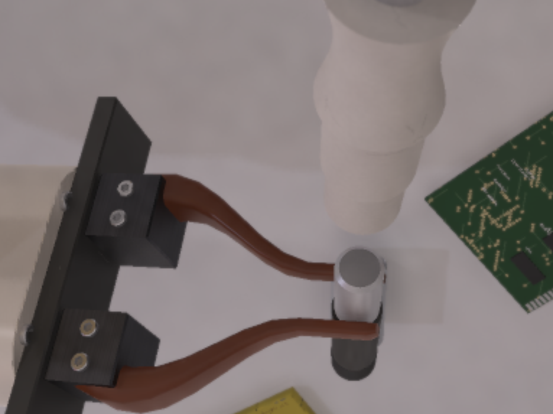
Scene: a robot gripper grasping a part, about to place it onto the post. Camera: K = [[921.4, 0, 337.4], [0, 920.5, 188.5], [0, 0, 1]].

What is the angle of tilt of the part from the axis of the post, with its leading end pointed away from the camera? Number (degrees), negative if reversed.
1
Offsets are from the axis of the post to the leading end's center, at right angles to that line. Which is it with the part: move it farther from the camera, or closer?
Move it closer to the camera, 5.6 mm.
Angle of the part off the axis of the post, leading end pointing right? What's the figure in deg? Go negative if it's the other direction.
-2
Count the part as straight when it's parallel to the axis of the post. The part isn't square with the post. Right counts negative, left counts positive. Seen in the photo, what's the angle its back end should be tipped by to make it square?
2°
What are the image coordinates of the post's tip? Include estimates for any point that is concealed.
[359, 267]
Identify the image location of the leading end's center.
[362, 199]
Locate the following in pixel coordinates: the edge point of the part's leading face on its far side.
[364, 164]
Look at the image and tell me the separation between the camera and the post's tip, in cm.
19.2 cm
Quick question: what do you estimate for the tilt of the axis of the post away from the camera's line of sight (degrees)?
21
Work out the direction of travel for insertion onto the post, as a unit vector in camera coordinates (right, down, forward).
[0.00, 0.43, 0.90]
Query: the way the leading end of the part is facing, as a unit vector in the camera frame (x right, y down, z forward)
[-0.04, 0.42, 0.91]
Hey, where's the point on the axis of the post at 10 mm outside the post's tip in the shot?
[360, 249]
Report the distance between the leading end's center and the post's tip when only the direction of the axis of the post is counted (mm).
21.8
